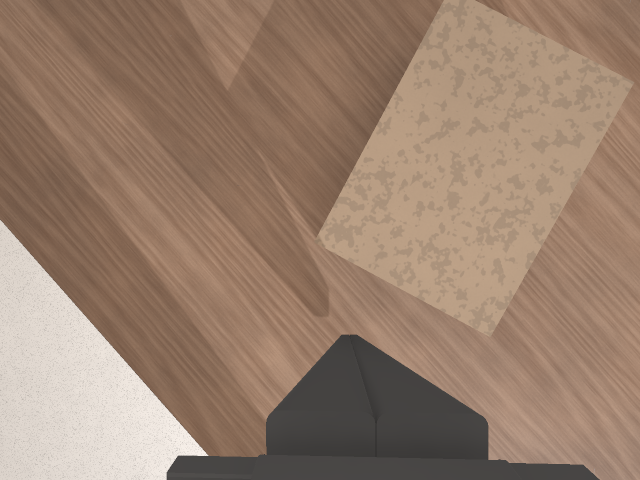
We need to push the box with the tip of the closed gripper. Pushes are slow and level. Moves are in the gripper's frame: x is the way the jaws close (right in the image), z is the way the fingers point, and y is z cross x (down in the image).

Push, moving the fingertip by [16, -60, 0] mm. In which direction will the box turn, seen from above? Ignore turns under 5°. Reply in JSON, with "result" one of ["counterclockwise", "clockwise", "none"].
{"result": "clockwise"}

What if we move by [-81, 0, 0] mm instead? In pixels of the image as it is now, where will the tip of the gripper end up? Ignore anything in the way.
[199, 346]
